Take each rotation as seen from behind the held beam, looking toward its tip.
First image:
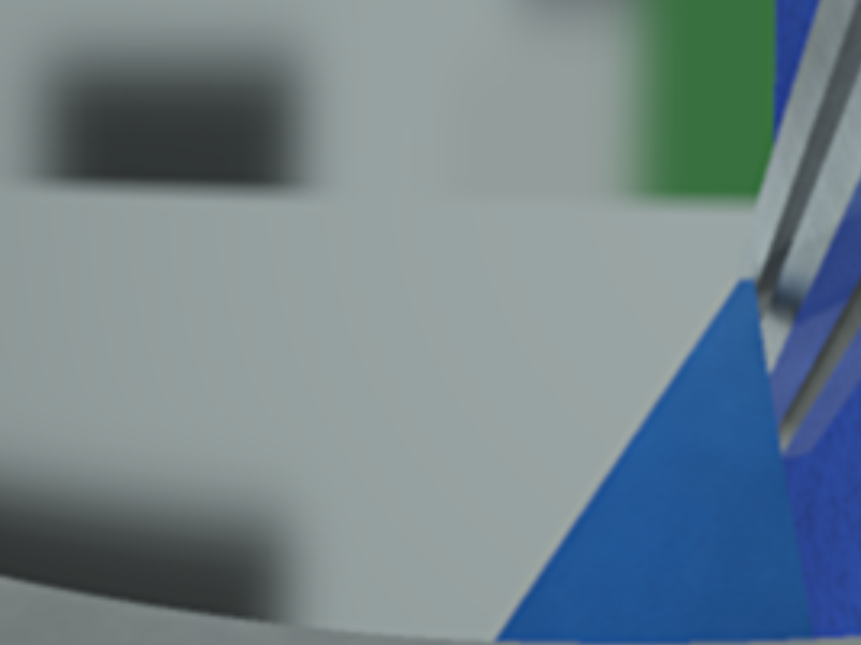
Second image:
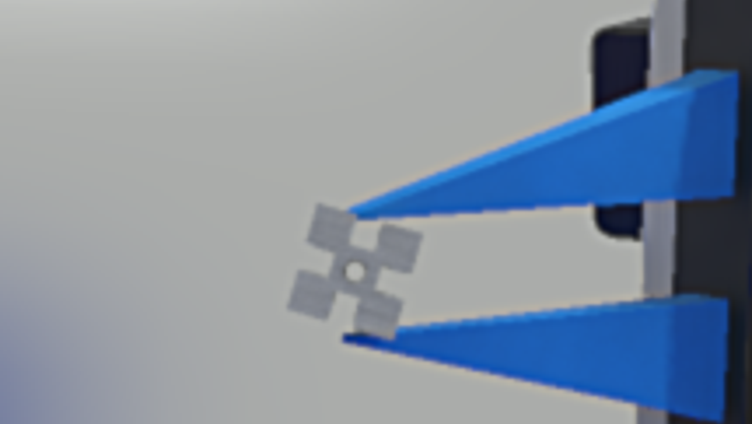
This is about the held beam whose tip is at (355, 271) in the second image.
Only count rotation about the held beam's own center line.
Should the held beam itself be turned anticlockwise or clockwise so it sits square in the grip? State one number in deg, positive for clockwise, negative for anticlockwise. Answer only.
+13.7
